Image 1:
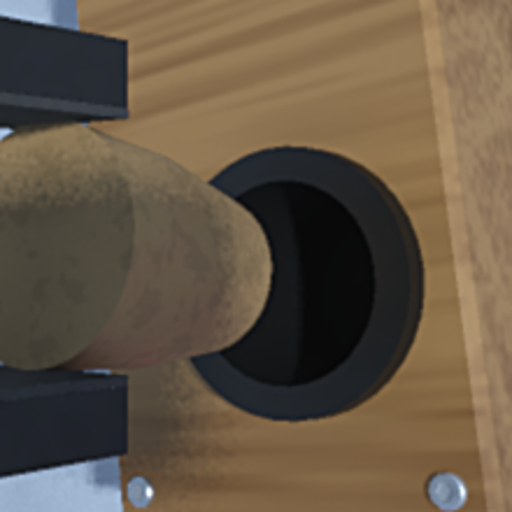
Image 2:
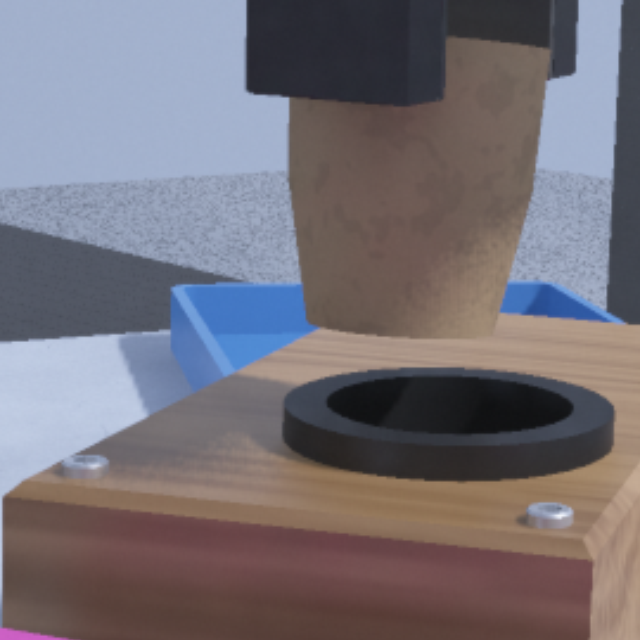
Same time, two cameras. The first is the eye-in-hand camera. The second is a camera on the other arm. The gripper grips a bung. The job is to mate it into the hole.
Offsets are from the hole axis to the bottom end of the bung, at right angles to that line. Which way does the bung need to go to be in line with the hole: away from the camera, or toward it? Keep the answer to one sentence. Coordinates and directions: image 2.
It needs to go toward the camera.

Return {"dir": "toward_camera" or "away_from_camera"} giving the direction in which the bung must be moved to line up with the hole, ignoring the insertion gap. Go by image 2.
{"dir": "toward_camera"}

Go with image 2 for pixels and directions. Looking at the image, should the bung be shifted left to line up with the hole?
No

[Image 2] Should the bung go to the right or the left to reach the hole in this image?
The right

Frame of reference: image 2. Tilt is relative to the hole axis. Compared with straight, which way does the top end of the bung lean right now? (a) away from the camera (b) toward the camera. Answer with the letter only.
a

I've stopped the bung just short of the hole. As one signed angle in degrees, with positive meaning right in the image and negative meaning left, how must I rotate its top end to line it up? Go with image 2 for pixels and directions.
-2°
